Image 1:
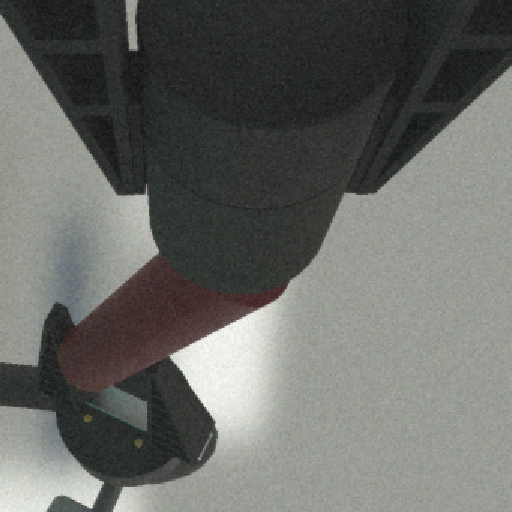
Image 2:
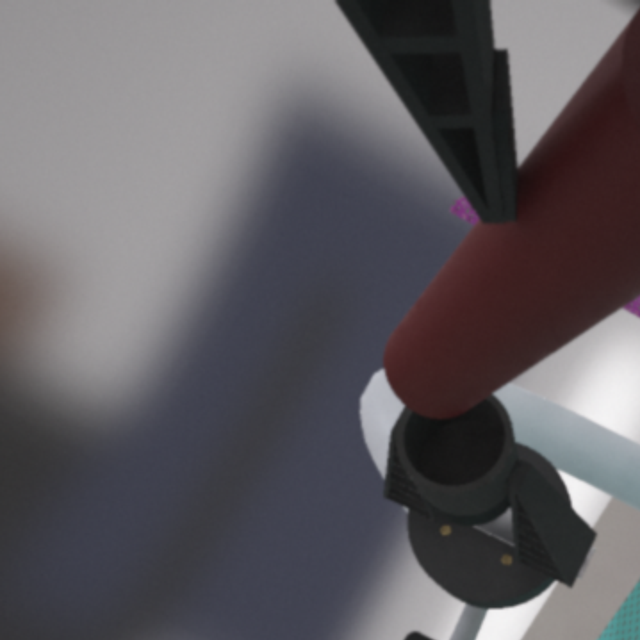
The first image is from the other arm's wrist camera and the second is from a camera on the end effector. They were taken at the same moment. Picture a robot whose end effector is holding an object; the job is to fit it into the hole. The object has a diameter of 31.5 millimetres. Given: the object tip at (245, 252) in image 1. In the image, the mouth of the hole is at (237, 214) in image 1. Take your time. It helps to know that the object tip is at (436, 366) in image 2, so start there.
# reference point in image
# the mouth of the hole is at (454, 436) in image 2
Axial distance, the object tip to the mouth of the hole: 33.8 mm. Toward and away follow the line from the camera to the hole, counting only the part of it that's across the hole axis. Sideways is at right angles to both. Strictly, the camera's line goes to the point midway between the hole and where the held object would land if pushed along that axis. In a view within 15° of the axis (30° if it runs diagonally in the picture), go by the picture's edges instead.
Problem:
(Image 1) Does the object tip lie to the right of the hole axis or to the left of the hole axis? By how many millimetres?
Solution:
right, 3.7 mm

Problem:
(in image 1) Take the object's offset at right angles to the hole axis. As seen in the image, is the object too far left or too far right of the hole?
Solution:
Too far right

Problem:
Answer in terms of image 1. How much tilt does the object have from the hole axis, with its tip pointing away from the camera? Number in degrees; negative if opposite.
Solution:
0

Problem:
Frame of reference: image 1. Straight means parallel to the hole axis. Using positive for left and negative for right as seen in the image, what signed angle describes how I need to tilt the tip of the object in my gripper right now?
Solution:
26°

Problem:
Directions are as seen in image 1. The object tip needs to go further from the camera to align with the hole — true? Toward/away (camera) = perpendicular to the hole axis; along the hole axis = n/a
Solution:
no
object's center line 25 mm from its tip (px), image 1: (203, 281)
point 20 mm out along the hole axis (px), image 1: (230, 257)
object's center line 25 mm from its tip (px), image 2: (463, 341)
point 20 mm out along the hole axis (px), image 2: (445, 416)
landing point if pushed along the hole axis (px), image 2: (452, 406)
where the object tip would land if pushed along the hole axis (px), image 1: (261, 178)
